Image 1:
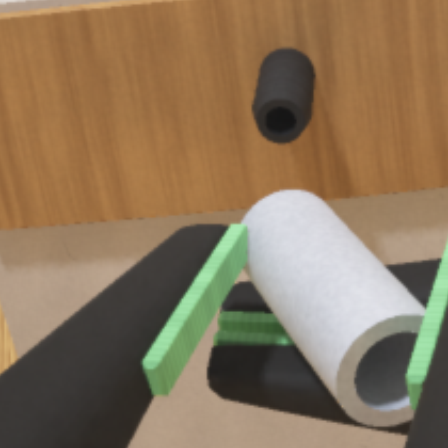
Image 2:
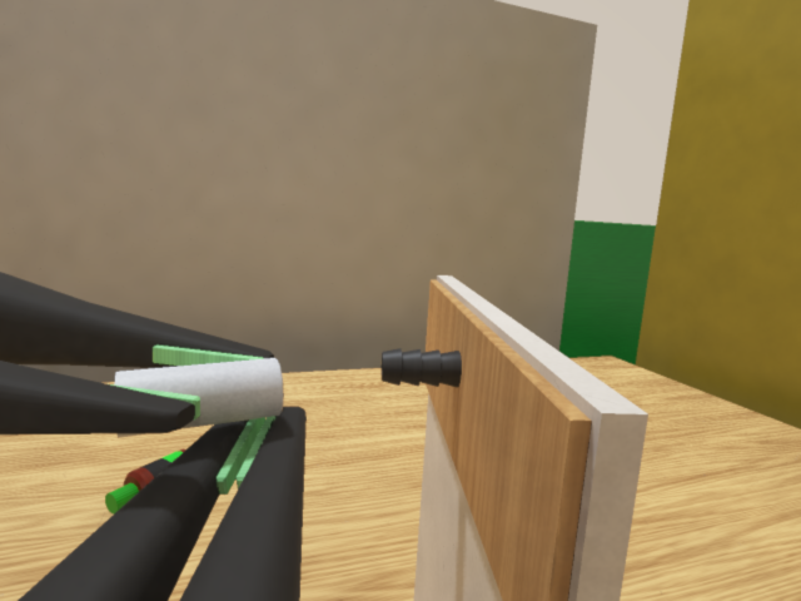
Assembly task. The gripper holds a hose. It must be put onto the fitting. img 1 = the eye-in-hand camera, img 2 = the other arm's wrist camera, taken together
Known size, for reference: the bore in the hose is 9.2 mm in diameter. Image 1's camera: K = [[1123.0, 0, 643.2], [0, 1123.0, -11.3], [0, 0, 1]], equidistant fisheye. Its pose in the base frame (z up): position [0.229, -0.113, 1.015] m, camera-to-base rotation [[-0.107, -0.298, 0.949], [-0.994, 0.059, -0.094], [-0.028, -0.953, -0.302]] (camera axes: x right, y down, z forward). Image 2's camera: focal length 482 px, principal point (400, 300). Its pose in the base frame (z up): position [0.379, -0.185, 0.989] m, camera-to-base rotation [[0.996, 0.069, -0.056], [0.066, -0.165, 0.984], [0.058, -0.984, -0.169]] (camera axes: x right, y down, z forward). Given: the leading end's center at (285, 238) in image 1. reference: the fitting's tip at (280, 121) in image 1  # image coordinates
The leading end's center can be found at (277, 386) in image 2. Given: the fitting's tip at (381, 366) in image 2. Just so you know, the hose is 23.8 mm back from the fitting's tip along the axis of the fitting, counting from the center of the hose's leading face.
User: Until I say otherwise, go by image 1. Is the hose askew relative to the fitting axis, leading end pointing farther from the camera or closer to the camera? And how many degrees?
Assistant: 5.3 degrees farther
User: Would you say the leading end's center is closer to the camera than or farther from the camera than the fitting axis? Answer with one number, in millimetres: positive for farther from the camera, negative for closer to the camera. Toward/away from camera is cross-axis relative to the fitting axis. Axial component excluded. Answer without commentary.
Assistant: 4.9
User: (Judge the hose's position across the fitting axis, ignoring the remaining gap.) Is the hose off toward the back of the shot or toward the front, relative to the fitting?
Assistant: Toward the back
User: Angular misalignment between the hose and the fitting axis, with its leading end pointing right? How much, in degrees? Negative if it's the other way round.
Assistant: -21.8
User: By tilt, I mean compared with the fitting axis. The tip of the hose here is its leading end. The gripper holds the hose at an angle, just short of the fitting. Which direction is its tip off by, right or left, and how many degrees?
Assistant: Left, 21.8 degrees
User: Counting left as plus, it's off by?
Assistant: -2.4 mm
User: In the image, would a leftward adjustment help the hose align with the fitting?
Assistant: Yes
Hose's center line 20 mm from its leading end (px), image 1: (349, 316)
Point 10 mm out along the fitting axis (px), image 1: (276, 151)
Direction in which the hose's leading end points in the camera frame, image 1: [-0.59, -0.24, 0.77]
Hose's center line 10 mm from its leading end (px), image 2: (231, 391)
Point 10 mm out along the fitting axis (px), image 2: (338, 364)
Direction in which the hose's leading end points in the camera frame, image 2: [0.89, -0.03, 0.45]
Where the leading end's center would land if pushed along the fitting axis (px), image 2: (380, 389)
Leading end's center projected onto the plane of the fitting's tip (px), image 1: (293, 155)
